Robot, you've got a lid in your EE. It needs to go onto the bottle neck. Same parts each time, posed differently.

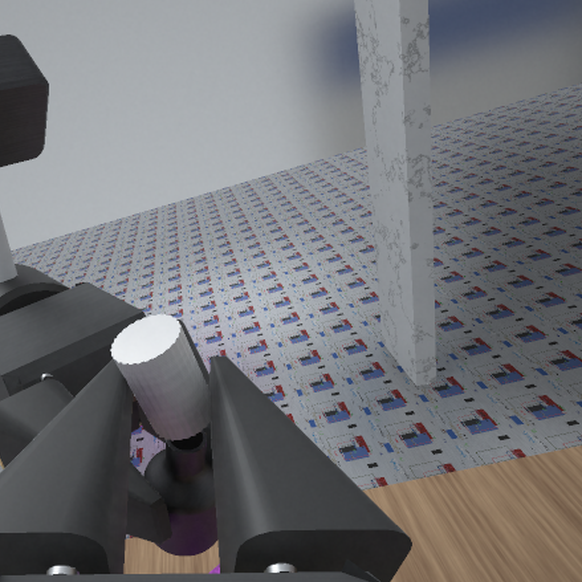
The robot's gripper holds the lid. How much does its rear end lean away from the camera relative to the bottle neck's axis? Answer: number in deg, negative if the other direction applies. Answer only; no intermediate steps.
0

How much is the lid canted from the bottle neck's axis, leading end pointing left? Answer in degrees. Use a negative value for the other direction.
-20

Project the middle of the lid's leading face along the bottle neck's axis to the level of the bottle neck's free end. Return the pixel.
x=183, y=433

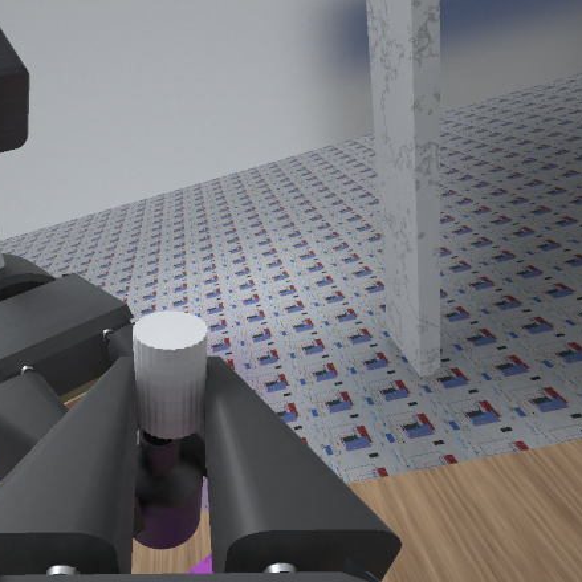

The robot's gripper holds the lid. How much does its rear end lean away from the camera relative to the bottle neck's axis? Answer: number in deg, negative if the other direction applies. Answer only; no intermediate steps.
7

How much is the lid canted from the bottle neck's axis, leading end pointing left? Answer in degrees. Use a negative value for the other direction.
0

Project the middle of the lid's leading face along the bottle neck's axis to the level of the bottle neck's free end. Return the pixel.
x=171, y=433

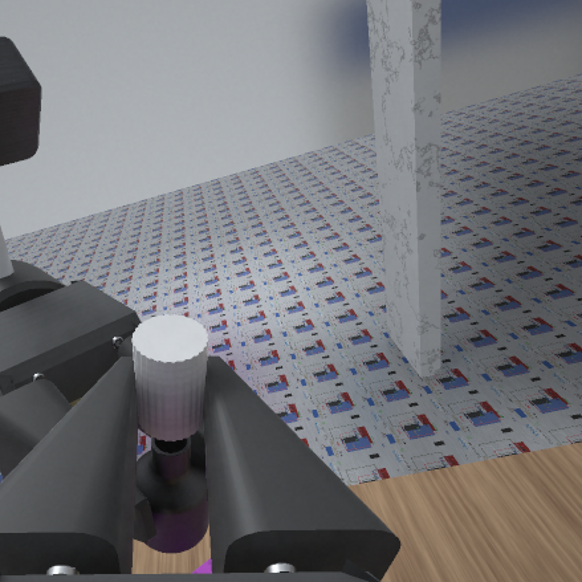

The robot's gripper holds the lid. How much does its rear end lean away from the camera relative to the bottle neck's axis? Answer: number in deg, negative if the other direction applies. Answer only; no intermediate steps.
0

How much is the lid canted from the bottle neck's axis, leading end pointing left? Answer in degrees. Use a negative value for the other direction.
0

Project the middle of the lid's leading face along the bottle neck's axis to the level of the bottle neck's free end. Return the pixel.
x=170, y=439

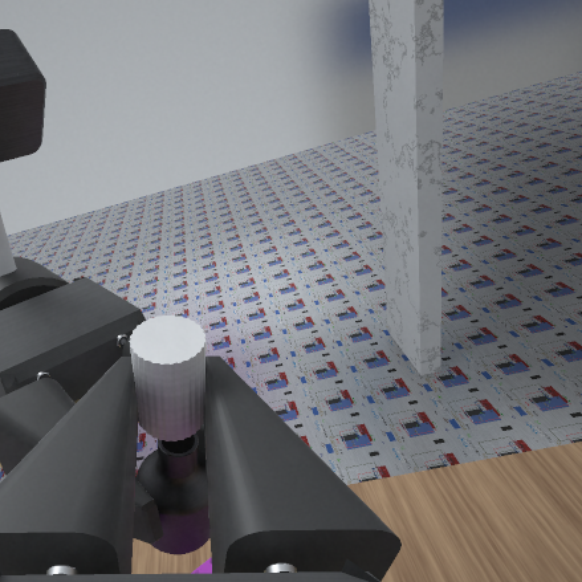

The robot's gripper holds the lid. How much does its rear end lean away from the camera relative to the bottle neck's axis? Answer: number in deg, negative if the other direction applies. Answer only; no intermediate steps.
-1

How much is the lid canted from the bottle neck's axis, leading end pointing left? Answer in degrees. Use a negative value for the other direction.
-2

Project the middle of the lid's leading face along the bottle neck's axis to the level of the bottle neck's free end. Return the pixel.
x=171, y=435

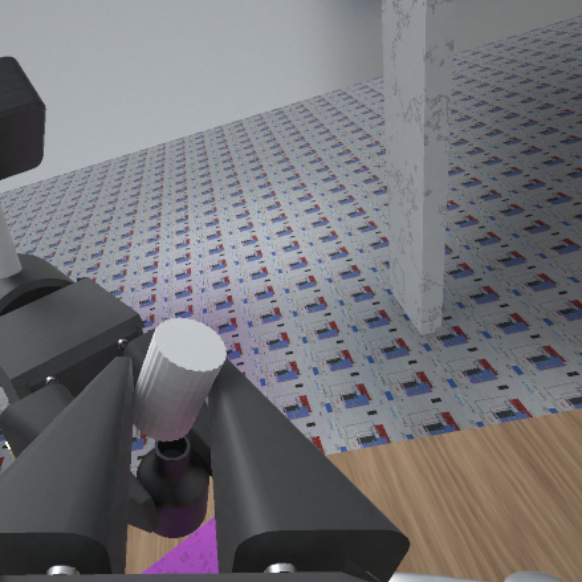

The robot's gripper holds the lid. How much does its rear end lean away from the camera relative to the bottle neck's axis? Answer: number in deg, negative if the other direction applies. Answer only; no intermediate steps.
2

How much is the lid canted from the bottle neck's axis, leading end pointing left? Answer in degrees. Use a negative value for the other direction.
17

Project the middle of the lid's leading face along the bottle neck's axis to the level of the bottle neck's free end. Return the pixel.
x=163, y=464
